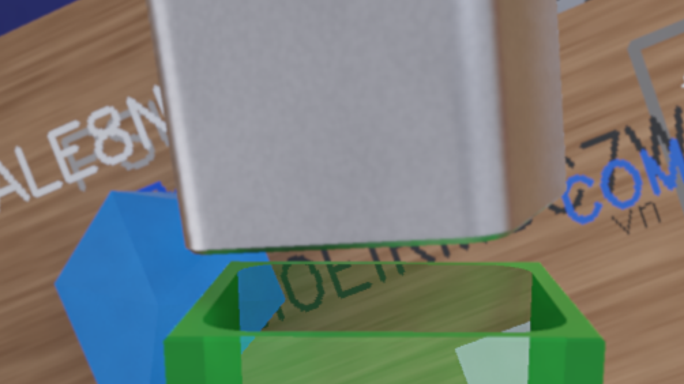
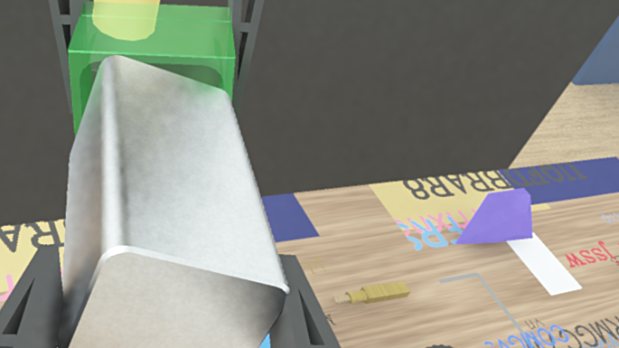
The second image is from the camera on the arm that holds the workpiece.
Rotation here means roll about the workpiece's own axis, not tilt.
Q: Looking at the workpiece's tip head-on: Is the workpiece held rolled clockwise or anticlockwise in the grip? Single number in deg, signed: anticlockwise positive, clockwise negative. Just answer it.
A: 19

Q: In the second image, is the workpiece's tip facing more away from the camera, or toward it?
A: away
